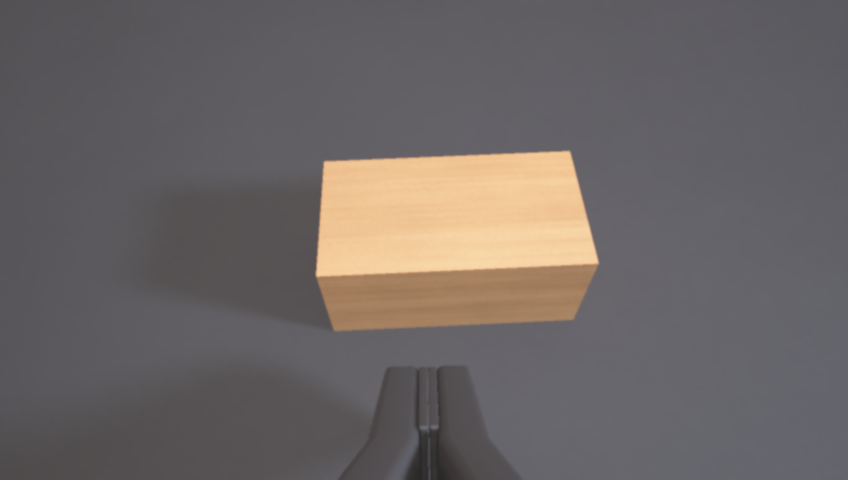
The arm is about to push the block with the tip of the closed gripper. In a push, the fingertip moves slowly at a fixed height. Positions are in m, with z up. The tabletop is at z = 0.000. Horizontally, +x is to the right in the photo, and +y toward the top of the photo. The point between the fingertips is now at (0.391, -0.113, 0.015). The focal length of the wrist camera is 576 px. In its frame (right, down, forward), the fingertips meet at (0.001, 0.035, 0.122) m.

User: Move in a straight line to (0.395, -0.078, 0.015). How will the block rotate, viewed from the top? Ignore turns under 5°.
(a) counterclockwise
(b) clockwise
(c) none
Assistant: c

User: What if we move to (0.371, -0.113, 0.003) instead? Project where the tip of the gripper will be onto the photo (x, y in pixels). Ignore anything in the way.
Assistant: (342, 422)
